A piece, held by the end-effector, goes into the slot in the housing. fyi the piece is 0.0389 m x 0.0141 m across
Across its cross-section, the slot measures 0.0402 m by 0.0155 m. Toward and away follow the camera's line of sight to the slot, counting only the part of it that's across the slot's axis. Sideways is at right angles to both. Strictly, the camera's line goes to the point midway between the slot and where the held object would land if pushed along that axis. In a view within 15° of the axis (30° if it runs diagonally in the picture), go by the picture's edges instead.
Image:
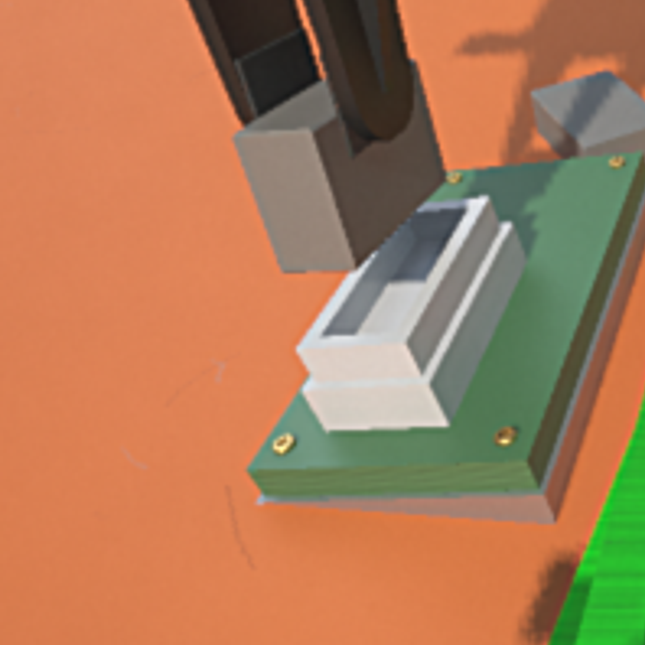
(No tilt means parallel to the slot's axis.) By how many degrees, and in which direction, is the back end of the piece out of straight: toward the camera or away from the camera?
6°, away from the camera

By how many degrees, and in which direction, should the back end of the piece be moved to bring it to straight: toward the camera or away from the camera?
6°, toward the camera

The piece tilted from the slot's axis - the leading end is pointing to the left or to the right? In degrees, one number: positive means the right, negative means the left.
-8

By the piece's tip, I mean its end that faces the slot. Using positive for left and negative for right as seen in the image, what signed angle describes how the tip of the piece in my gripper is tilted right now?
8°

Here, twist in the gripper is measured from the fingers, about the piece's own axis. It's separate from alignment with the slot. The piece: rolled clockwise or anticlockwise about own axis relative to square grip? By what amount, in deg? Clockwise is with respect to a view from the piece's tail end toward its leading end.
0 deg

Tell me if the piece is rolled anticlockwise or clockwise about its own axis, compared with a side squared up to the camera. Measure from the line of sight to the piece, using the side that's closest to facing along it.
clockwise
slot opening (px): (400,266)
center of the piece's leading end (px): (372,224)
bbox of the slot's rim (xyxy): [319, 206, 470, 337]
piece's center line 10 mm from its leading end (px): (357,174)
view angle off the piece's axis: 69 deg
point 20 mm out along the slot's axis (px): (359,181)
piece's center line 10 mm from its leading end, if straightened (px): (350,179)
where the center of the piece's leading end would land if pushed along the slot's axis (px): (397,275)
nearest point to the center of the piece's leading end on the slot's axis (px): (375,215)
